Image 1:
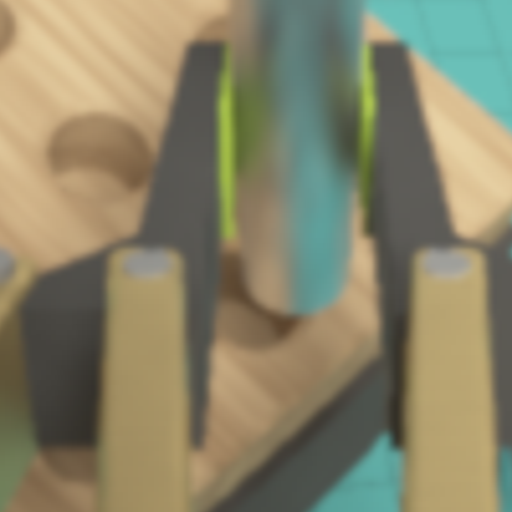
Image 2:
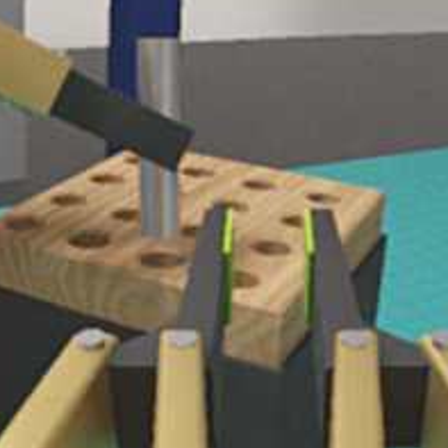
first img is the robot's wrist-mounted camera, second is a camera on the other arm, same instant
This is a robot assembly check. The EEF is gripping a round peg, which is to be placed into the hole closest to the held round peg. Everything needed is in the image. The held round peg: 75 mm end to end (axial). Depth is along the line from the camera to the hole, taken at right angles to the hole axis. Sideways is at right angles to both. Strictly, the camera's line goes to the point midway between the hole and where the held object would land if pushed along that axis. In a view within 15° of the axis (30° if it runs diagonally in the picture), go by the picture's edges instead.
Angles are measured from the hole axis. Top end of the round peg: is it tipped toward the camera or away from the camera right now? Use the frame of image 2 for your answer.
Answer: away

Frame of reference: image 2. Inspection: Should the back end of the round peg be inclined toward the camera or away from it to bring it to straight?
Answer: The back end should be inclined 12° toward the camera.

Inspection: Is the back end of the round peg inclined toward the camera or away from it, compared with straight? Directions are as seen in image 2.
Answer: The back end is inclined 12° away from the camera.

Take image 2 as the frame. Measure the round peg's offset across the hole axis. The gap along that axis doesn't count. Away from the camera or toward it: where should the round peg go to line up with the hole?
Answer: Away from it

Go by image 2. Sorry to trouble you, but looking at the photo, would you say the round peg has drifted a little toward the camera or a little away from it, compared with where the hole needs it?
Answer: toward

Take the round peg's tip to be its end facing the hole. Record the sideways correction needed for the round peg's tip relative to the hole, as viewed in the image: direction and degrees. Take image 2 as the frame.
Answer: Left, 2°
